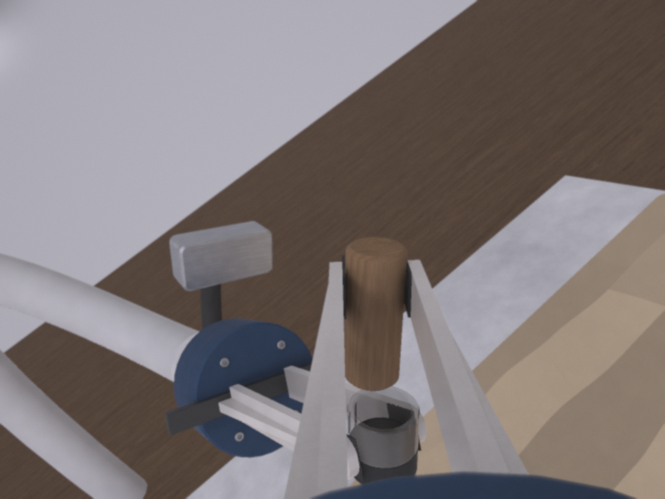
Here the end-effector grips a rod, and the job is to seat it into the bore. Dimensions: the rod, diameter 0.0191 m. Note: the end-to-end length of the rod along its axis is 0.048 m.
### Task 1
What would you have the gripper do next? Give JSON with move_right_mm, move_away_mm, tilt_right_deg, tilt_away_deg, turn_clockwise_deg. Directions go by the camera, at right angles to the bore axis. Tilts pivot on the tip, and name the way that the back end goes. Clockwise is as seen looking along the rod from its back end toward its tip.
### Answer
{"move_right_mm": 4.1, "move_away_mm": -2.9, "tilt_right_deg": -2, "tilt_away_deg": -1, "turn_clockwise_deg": 0}
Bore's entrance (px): (383, 407)
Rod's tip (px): (371, 376)
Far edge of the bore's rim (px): (382, 388)
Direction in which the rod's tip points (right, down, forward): [-0.01, 0.93, 0.37]
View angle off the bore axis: 50°
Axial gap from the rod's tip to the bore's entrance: 10.8 mm
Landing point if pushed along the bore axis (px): (371, 401)
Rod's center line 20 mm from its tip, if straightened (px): (371, 326)
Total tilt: 2°
